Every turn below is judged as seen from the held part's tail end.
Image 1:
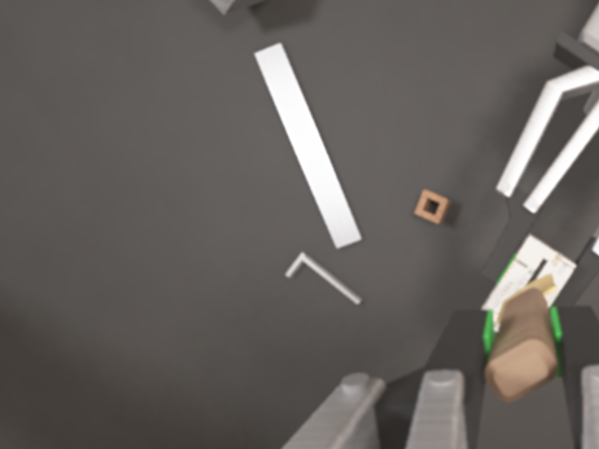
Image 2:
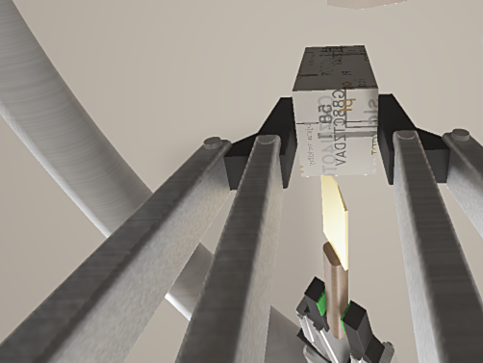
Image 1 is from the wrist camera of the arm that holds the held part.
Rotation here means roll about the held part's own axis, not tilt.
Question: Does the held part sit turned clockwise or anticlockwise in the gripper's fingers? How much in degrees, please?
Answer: 29° anticlockwise
